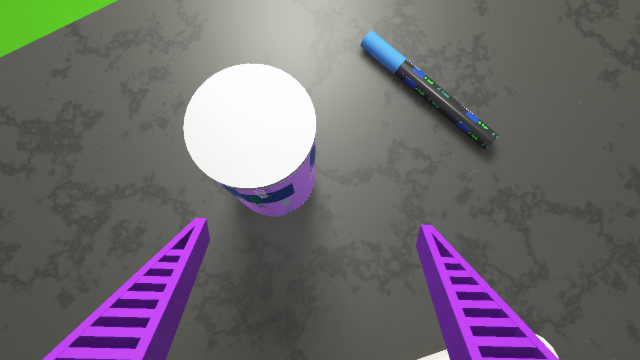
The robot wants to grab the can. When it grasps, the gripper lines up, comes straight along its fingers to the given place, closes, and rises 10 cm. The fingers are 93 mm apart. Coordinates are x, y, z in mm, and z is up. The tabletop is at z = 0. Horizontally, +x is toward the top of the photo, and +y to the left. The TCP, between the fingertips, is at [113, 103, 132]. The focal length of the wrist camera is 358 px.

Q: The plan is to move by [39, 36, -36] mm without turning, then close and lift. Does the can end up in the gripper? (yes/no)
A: yes

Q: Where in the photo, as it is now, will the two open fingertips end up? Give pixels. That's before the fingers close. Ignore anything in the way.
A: [166, 164] and [332, 169]

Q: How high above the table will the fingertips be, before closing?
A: 96 mm

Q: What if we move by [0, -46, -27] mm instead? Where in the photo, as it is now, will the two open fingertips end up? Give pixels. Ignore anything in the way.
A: [311, 233] and [490, 238]

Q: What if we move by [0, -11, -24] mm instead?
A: [243, 232] and [426, 238]

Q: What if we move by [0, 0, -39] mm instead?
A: [228, 234] and [398, 239]

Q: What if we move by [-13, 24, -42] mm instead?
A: [184, 259] and [353, 264]
